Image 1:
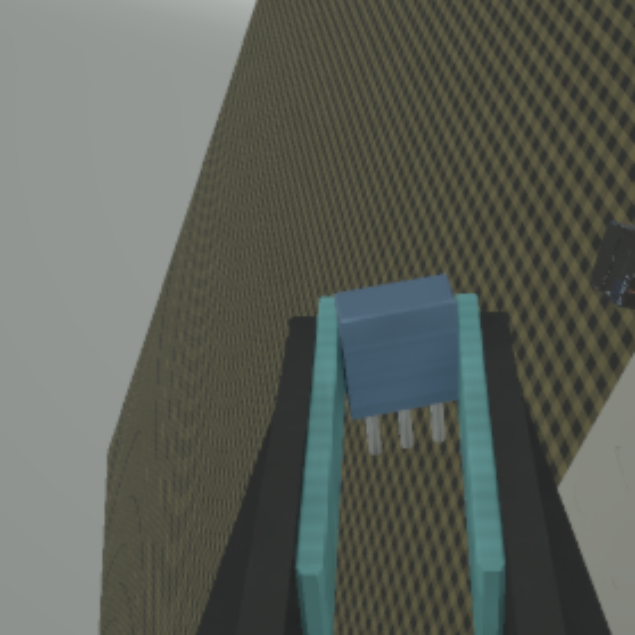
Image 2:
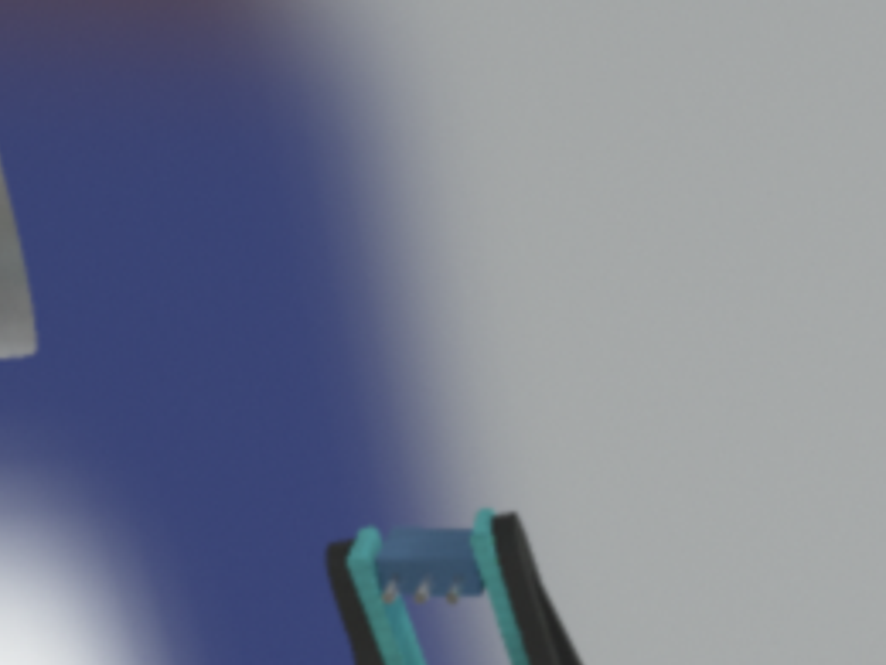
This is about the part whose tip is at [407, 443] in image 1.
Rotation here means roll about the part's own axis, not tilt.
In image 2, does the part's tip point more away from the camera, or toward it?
toward
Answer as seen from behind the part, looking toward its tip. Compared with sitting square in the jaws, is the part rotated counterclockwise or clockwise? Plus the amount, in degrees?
counterclockwise, 11 degrees
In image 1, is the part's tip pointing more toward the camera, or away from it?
away
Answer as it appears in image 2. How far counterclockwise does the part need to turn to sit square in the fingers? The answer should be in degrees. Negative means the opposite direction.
11
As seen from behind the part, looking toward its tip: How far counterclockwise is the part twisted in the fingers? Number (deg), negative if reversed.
11
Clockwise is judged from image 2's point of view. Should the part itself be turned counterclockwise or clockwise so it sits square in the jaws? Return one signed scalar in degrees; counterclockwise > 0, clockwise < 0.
11
